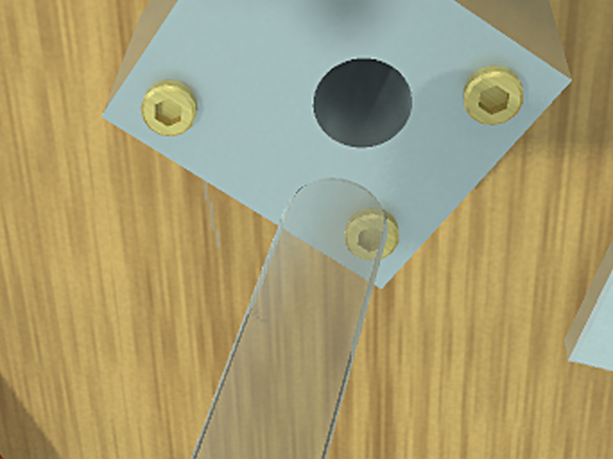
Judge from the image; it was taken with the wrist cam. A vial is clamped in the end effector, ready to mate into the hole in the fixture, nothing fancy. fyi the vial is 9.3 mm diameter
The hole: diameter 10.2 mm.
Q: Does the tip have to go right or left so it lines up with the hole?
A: right
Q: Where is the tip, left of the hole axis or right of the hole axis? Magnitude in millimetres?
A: 2.0 mm left
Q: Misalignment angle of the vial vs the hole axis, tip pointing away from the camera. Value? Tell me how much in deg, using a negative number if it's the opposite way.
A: -6.3
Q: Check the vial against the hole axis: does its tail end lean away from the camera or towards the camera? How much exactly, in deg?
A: 6.3 degrees away
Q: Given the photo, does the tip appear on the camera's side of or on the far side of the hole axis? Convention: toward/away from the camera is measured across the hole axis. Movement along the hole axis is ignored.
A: camera's side
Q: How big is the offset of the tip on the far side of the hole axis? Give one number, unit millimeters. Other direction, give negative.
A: -1.3
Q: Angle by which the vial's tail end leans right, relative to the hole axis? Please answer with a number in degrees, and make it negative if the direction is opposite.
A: -9.2
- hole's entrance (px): (362, 103)
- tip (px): (337, 217)
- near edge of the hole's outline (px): (364, 58)
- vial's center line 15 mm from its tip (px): (301, 327)
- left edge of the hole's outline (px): (313, 103)
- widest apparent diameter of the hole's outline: 99 px
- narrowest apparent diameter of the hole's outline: 89 px
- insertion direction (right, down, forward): [0.15, -0.57, 0.81]
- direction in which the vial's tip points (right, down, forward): [0.29, -0.64, 0.71]
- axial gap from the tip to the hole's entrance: 25.8 mm
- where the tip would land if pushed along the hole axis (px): (343, 91)
